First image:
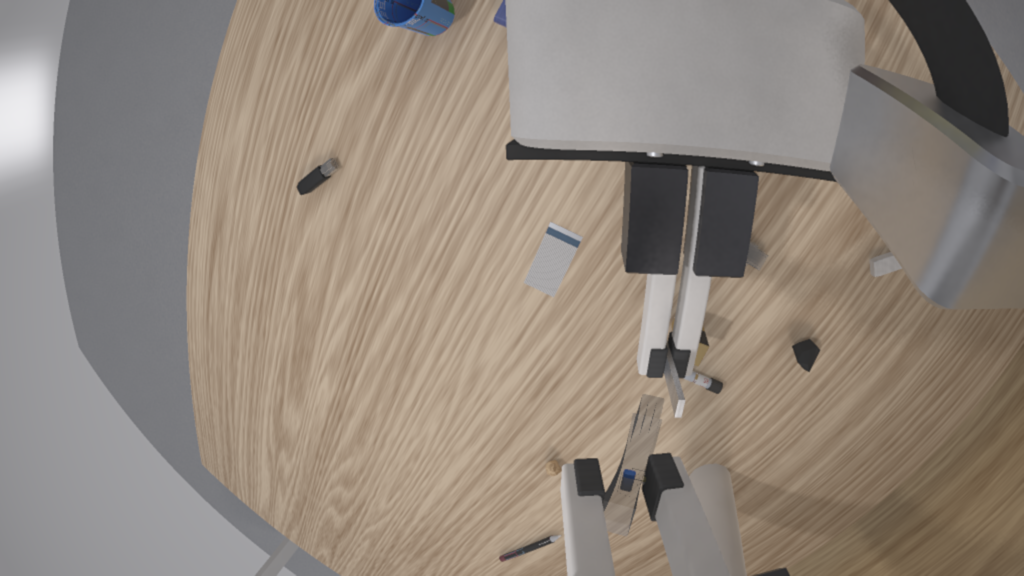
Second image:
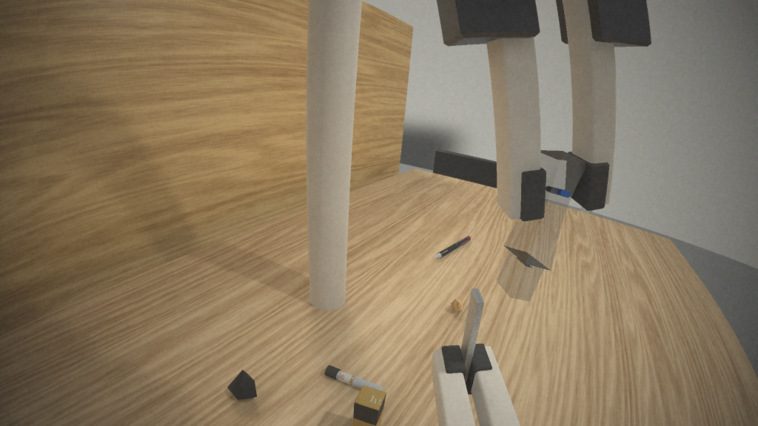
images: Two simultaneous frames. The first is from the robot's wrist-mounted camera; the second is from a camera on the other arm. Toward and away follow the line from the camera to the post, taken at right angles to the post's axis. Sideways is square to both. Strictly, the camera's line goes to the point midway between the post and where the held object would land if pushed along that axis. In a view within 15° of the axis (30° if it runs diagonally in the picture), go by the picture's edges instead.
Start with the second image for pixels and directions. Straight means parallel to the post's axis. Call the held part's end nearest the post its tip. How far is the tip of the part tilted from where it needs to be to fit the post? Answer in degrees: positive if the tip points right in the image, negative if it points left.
-12°

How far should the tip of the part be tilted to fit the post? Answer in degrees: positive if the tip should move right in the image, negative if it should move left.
+12°

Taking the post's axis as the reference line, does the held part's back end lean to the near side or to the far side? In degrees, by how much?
far side, 15 degrees

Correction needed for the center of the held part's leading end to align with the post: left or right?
left

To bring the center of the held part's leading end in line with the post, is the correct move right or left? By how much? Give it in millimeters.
left, 11.2 mm
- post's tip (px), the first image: (679, 408)
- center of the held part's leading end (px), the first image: (651, 408)
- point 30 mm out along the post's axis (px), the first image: (694, 468)
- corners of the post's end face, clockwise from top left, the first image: (678, 399), (685, 399), (681, 417), (674, 417)
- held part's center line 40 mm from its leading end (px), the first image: (621, 502)
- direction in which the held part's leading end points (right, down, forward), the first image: [0.43, -0.50, 0.75]
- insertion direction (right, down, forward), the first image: [0.16, -0.38, 0.91]
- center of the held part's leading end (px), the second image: (512, 290)
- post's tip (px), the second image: (477, 295)
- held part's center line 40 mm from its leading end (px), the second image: (554, 174)
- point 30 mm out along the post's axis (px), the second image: (489, 209)
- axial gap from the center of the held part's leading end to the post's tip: 2.2 mm
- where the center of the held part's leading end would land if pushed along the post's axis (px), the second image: (511, 296)
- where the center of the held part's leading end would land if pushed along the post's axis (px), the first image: (650, 404)

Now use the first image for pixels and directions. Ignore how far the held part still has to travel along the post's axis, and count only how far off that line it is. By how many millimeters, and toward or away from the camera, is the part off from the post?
5.4 mm toward the camera.

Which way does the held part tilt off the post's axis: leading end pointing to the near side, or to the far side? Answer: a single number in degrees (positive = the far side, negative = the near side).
-3

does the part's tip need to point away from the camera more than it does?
yes
